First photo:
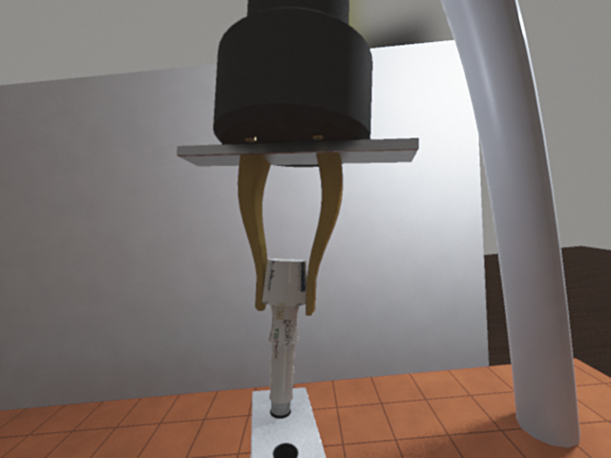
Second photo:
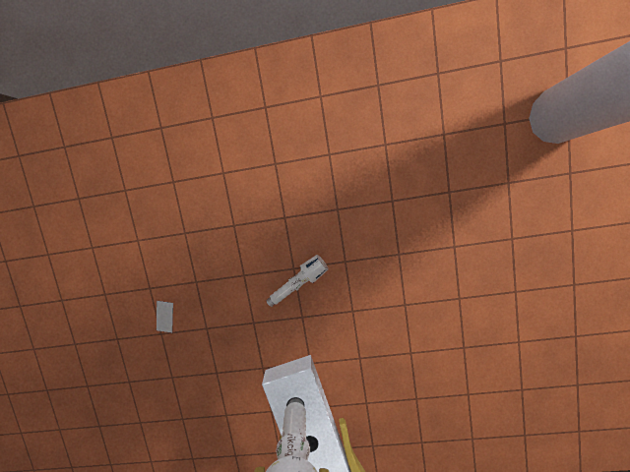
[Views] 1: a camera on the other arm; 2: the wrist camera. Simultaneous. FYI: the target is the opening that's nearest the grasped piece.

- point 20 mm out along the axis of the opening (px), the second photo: [294, 431]
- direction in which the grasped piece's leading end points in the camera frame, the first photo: [-0.04, 1.00, -0.06]
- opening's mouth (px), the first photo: [280, 411]
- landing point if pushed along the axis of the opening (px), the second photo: [295, 405]
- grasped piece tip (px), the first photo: [280, 410]

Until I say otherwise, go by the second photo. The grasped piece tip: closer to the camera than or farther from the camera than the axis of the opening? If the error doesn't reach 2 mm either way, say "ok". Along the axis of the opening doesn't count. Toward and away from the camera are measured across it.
ok

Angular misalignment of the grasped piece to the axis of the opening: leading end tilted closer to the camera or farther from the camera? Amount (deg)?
farther, 5.2°

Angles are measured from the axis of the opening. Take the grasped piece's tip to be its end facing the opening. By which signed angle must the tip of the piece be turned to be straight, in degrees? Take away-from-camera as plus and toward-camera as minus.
-5.2°
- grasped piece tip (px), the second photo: [295, 406]
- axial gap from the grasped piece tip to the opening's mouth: 1 mm
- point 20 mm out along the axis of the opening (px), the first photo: [281, 373]
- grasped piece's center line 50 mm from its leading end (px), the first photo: [284, 311]
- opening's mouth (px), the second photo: [295, 405]
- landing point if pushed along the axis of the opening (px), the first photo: [280, 411]
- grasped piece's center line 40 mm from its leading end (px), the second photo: [292, 457]

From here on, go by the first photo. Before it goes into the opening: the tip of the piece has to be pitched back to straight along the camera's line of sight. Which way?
Away from the lens
